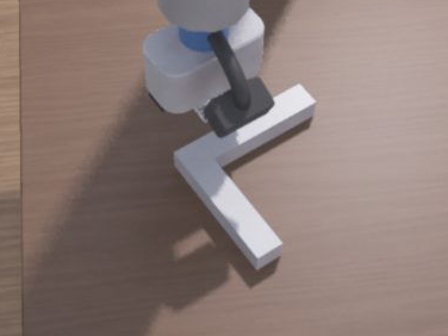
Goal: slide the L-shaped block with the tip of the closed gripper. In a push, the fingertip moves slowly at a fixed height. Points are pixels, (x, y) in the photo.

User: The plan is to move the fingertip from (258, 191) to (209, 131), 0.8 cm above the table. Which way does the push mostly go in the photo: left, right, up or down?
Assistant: up

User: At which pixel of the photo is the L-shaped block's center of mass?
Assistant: (241, 166)

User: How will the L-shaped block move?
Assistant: It slides along with almost no turn.
